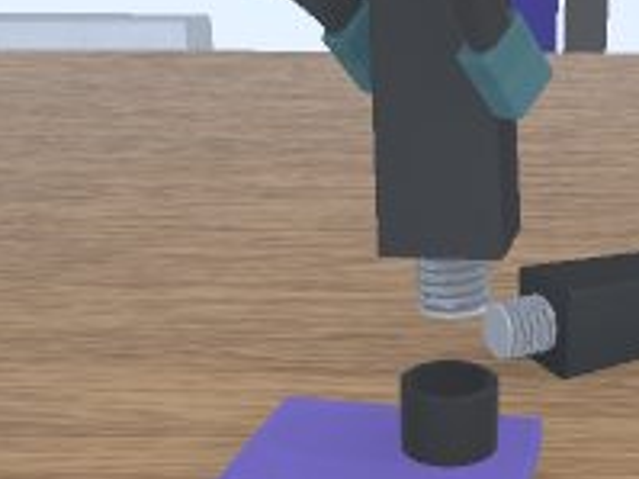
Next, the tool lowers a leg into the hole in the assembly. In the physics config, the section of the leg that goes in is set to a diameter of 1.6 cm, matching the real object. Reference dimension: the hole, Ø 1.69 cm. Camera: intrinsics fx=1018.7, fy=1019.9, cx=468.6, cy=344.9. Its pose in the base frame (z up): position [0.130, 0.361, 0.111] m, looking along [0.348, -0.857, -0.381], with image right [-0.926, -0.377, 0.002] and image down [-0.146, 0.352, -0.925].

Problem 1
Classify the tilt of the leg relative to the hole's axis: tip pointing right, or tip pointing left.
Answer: Right

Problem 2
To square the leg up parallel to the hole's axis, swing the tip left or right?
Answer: Left

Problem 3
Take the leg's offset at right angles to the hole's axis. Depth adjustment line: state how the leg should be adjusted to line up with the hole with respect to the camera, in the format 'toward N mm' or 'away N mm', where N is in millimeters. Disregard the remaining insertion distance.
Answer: toward 4.1 mm

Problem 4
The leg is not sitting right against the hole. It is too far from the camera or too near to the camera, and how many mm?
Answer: Too far from the camera, by 4.1 mm.

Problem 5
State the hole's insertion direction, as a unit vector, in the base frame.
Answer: [0.00, 0.00, -1.00]

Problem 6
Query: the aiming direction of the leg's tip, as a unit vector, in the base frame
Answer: [-0.04, -0.01, -1.00]

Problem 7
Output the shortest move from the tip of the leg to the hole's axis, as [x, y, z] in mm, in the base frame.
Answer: [-0.4, 4.3, 0.0]

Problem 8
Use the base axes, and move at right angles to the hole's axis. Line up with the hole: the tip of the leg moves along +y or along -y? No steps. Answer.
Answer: +y

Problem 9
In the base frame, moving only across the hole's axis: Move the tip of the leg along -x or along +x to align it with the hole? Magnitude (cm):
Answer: -x, 0.04 cm
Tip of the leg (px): (454, 306)
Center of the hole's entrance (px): (449, 379)
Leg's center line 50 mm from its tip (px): (444, 58)
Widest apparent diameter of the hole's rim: 80 px
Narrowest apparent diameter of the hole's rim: 33 px
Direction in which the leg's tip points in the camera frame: [0.03, 0.93, 0.37]

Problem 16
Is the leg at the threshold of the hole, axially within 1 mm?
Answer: No
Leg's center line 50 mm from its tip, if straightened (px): (454, 58)
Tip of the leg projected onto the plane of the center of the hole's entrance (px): (455, 371)
